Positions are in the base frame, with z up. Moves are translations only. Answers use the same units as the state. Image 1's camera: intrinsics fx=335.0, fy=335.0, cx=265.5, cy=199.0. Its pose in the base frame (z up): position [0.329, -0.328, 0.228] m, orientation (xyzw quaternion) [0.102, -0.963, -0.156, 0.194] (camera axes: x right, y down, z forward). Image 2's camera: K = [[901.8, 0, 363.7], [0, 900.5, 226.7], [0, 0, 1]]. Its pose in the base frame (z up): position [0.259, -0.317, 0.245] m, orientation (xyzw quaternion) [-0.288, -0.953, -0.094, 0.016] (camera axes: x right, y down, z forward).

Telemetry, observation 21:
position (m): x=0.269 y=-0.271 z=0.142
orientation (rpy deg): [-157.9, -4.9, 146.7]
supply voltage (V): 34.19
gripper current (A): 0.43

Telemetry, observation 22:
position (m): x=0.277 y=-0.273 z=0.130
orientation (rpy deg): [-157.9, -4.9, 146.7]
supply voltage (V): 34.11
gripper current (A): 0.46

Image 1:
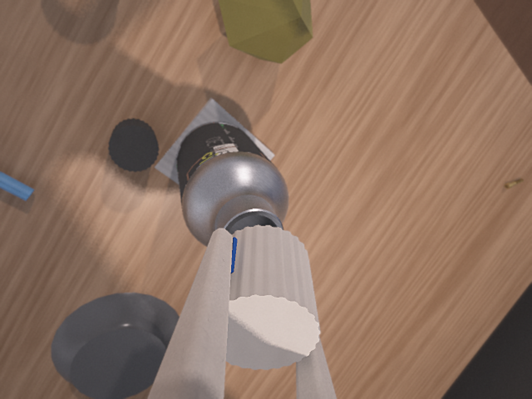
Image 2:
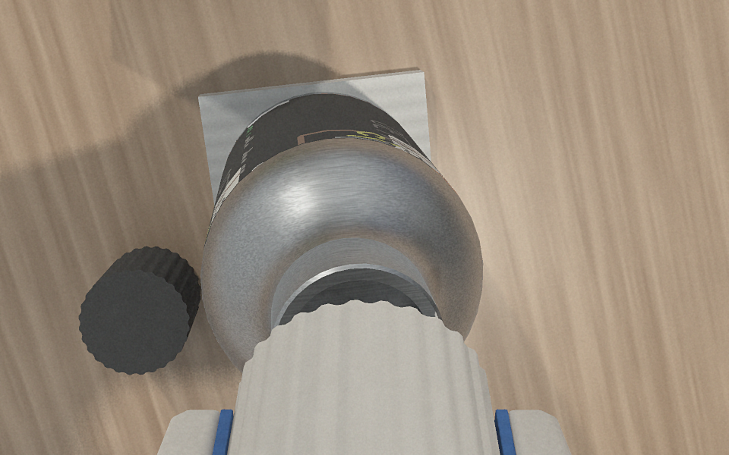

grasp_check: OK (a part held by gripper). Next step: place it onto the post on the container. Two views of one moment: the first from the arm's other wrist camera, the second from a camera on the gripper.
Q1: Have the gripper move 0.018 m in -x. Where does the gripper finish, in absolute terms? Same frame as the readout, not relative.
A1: x=0.259 y=-0.273 z=0.130
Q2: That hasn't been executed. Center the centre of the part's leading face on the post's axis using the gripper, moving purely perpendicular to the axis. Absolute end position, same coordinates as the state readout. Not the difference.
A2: x=0.276 y=-0.273 z=0.130
